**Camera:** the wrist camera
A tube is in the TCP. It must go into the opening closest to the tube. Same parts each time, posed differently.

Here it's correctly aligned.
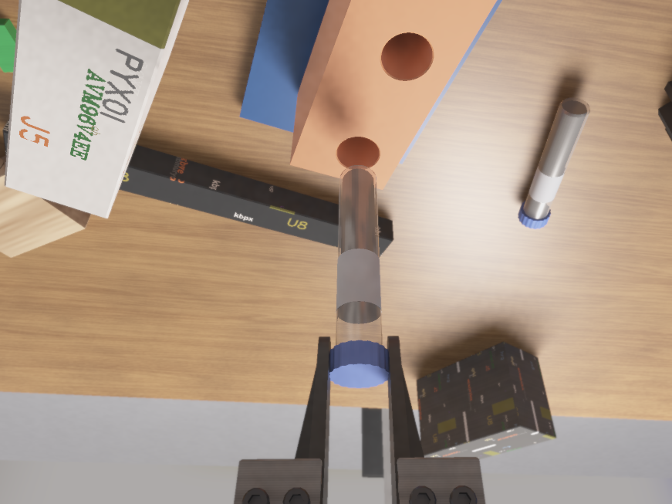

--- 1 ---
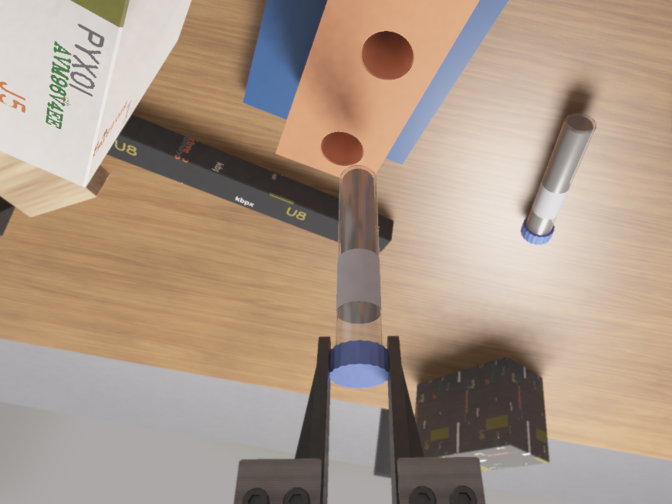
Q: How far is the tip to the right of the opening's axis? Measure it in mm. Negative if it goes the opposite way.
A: +7

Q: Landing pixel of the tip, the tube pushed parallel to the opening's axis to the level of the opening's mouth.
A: (362, 153)

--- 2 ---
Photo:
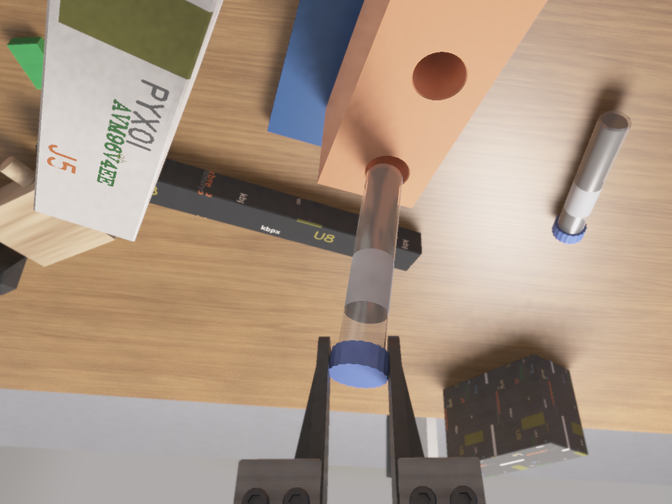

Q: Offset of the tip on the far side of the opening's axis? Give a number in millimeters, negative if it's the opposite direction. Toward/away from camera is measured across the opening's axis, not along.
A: -1

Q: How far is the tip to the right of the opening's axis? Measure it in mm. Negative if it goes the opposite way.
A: -1

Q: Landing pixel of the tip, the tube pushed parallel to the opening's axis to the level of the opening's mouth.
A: (384, 169)

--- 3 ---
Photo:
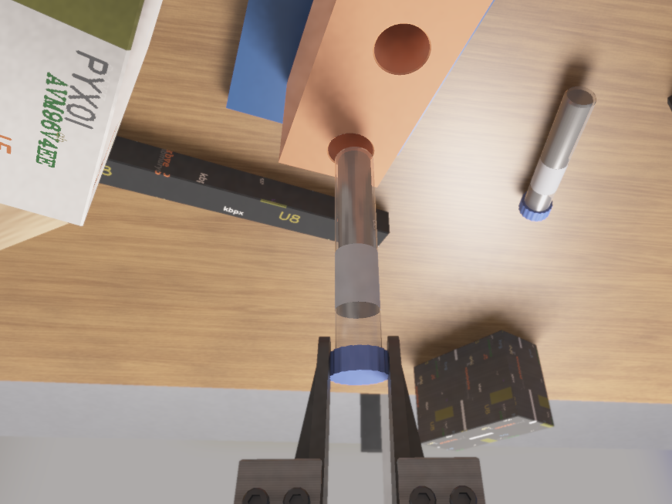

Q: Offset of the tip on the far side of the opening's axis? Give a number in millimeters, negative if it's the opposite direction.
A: -2

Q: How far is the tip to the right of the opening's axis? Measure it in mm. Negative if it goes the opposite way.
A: +1

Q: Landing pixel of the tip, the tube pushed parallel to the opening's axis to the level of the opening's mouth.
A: (354, 147)

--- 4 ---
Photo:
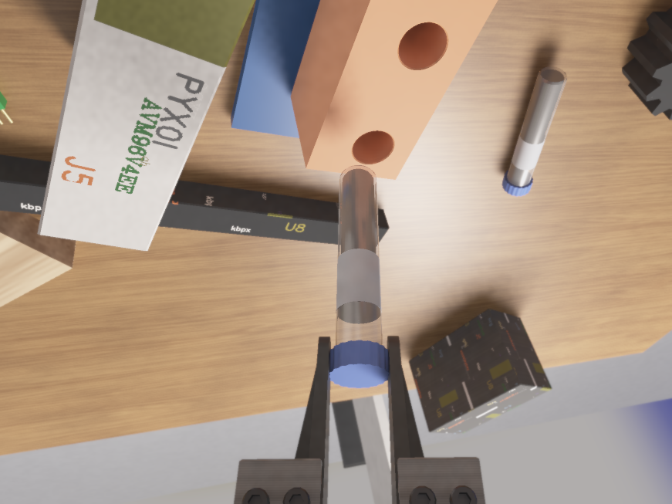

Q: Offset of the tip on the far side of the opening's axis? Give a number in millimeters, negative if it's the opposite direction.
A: -2

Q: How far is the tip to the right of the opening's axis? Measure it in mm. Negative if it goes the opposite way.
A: -8

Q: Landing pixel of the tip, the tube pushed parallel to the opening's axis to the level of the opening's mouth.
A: (350, 151)

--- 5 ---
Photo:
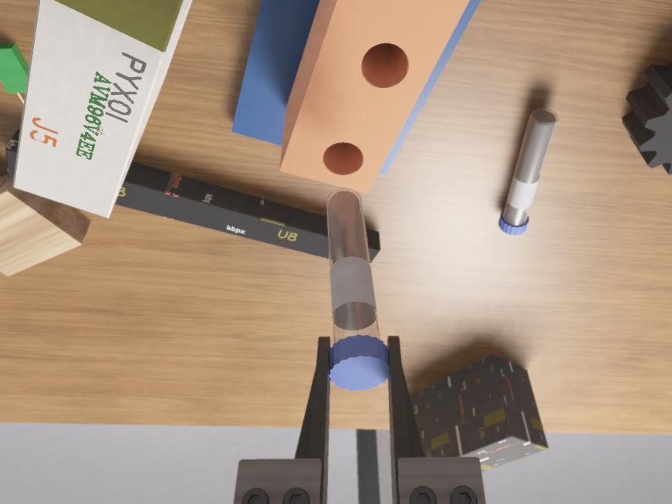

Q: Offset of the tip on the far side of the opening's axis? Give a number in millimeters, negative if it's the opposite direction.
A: +2

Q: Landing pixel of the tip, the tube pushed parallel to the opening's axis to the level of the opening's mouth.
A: (343, 162)

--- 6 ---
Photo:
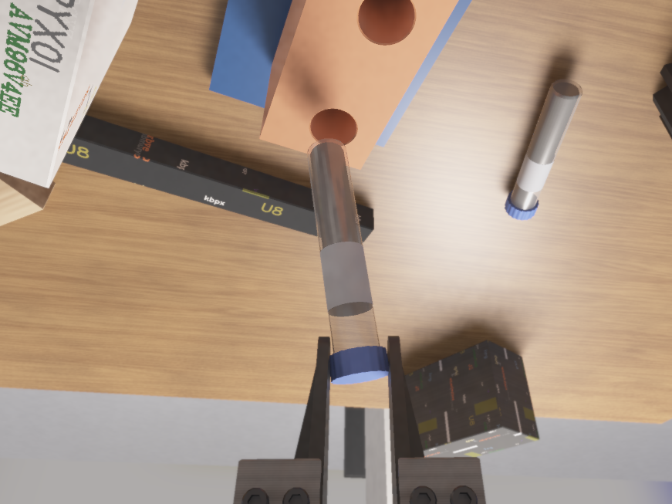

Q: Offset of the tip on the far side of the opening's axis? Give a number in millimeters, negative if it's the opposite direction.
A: 0

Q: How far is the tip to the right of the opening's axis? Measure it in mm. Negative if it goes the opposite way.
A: -2

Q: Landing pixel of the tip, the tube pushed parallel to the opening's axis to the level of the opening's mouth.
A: (327, 129)

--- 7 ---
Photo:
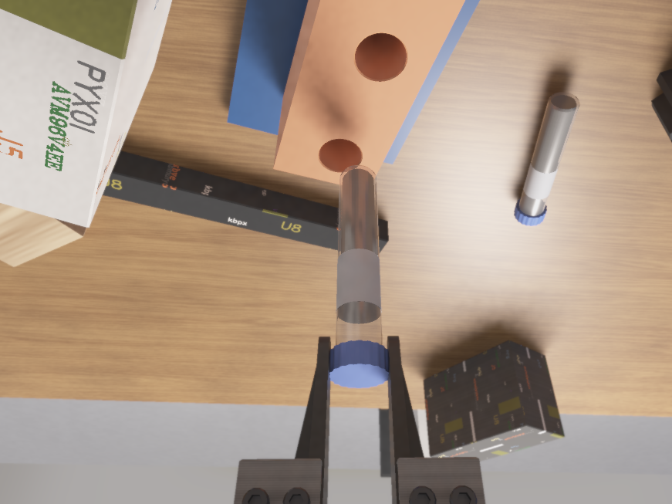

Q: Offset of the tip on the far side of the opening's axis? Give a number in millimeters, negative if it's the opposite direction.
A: 0

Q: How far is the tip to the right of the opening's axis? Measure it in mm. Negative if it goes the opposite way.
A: +6

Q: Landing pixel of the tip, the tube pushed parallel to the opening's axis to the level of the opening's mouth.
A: (358, 155)
